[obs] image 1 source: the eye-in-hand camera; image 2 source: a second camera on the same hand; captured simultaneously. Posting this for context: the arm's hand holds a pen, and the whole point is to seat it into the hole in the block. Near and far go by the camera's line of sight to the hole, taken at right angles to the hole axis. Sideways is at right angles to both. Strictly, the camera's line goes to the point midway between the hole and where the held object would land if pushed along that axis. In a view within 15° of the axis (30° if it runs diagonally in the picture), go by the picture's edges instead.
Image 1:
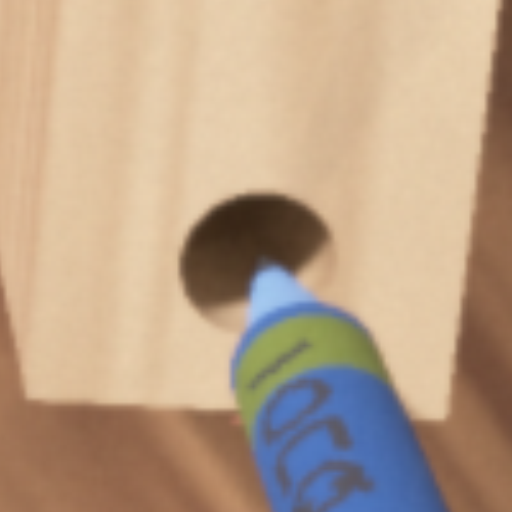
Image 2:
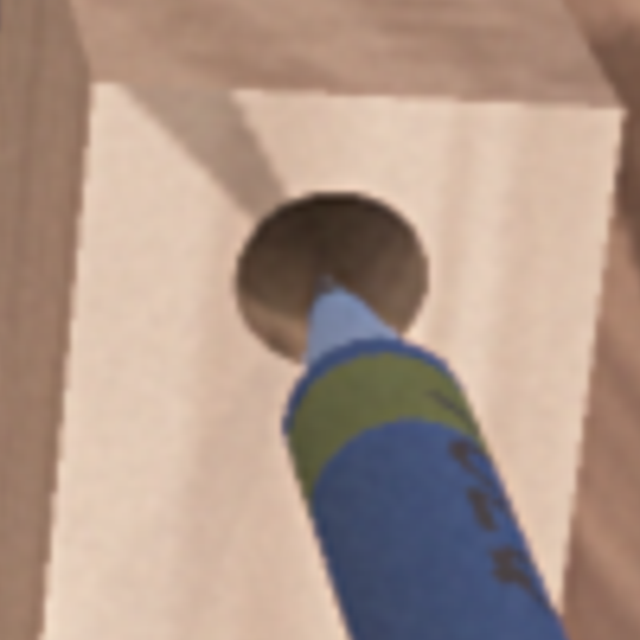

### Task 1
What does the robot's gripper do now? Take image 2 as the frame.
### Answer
It's lined up and straight, so slide it straight in.
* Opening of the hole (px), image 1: [258, 264]
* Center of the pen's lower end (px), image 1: [264, 263]
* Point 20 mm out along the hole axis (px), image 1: [314, 414]
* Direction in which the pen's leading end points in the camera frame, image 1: [0.01, -0.27, 0.96]
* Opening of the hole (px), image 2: [331, 279]
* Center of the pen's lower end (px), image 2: [325, 283]
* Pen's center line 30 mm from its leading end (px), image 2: [437, 587]
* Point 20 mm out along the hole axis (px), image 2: [404, 472]
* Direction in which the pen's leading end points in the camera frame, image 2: [0.01, -0.27, 0.96]
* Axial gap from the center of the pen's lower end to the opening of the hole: 0.2 mm
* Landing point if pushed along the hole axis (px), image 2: [324, 282]
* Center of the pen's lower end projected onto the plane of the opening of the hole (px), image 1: [263, 262]

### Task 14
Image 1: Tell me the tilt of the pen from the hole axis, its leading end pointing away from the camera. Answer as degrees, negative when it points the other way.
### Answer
0
